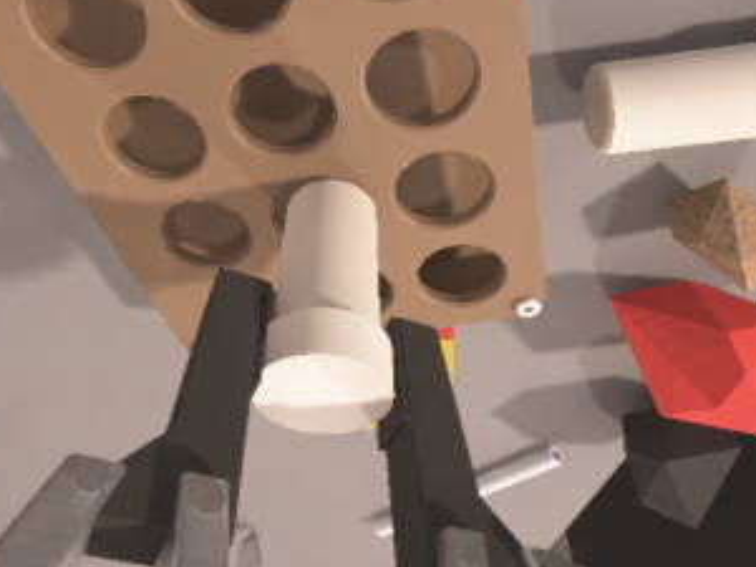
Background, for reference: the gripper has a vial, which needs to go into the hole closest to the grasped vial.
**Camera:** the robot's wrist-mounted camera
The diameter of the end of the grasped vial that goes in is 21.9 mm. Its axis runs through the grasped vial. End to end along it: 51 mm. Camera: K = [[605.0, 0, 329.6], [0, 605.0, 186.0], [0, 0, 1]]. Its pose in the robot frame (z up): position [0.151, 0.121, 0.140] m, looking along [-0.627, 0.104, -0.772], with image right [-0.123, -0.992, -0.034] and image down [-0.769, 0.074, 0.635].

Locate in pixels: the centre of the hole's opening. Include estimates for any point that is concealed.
(319, 215)

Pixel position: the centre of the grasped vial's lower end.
(331, 212)

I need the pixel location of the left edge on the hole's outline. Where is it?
(272, 212)

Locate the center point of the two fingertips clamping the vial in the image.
(323, 316)

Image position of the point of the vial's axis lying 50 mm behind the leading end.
(322, 392)

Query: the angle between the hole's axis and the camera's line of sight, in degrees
42°

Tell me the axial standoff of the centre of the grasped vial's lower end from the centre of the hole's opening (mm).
1.7 mm

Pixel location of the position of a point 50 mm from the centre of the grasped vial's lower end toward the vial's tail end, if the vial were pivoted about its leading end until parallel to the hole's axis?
(322, 392)

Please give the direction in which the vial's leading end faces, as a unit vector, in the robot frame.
[0.00, 0.00, -1.00]

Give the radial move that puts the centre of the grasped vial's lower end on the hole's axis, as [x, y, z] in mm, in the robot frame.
[-2.3, 3.4, 0.0]

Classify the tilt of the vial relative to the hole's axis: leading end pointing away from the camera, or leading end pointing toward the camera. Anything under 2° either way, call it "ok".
ok

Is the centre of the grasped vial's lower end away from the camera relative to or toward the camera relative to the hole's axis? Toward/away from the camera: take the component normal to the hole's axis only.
toward

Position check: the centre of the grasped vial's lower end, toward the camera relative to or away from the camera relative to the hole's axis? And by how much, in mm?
toward, 2.9 mm

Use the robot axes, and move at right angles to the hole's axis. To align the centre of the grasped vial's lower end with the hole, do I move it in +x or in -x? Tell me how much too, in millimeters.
-x, 2.3 mm
